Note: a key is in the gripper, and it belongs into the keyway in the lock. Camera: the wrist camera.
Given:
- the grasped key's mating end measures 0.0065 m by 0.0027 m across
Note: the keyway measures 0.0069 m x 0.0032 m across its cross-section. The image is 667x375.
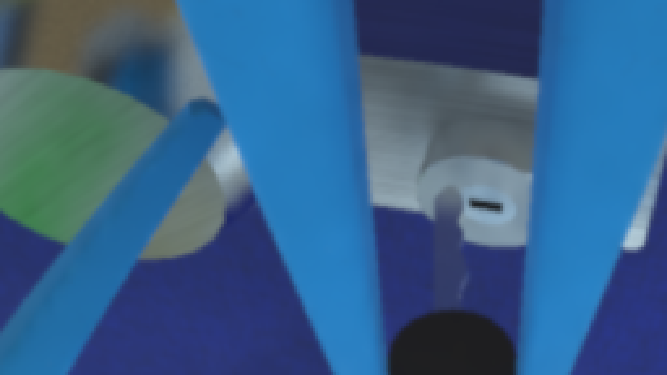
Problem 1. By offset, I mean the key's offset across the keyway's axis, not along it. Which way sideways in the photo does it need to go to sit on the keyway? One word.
right

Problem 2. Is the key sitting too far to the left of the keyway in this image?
Yes

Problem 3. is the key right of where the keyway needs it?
no

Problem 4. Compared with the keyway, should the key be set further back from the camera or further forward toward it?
Further back

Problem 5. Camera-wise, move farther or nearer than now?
Farther

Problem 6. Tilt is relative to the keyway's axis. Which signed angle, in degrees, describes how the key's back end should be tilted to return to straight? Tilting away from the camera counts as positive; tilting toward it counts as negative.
+6°

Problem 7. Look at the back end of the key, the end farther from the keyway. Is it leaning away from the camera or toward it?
Toward it

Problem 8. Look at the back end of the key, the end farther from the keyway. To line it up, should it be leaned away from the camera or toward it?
Away

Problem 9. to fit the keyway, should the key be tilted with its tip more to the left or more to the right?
right

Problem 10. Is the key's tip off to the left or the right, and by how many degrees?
The left, 12°
